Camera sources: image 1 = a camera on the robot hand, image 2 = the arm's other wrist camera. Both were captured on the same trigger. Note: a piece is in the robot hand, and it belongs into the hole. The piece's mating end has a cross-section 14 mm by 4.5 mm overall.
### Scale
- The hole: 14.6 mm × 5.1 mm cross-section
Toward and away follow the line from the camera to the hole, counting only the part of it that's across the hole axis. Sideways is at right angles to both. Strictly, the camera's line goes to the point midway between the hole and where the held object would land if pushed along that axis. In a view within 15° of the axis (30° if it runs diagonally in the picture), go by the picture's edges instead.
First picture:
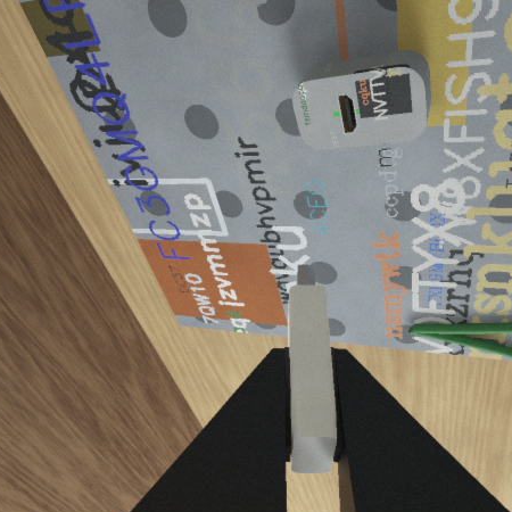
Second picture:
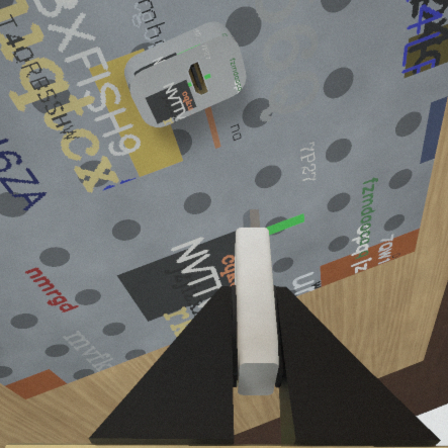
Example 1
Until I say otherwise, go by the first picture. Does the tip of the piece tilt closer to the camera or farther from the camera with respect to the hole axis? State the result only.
Farther
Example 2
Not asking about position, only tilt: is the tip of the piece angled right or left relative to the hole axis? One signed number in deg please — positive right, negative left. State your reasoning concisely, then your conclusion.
Tip at (304, 282)
50 mm back along its center line: (312, 453)
If it were straight, that would be at (243, 443)
The difference has a component of 67.2 px right
At about 4.71 px/mm, that's 67.2 / 4.71 = 14.3 mm
Its rear end leans asin(14.3 / 50) = 17° that way, so its tip points left
Final answer: -17
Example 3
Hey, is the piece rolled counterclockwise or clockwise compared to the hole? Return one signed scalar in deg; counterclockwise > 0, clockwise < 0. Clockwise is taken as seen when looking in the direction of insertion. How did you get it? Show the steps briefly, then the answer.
Across its tip, its midline runs from (296, 282) to (313, 282)
Matched to the hole, that would run from (296, 284) to (312, 281)
So it's rolled about 16° clockwise
Final answer: -16
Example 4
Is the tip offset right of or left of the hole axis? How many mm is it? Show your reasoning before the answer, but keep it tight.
Tip at (304, 282), hole at (348, 114)
Gap along the axis ≈ 89.6 mm
Pushed straight in, it lands at (367, 118)
Its miss has a component of 19.8 px right
Scale that way ≈ 2.66 px/mm
Offset = 19.8 / 2.66 = 7.4 mm
Final answer: Right, 7.4 mm
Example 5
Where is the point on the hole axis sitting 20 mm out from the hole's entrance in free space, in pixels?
(336, 142)
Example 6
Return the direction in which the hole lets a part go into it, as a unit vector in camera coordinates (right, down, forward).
[0.30, -0.74, 0.60]
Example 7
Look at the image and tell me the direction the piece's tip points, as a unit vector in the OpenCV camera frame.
[0.00, -0.77, 0.63]
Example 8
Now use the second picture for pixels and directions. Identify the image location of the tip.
(249, 225)
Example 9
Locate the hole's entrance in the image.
(197, 79)
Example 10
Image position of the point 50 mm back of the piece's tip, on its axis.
(257, 377)
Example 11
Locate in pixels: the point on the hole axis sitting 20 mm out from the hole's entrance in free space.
(210, 104)
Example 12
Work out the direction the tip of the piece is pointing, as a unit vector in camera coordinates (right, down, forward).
[0.00, -0.77, 0.63]
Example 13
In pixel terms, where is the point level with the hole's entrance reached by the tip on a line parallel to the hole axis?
(180, 81)
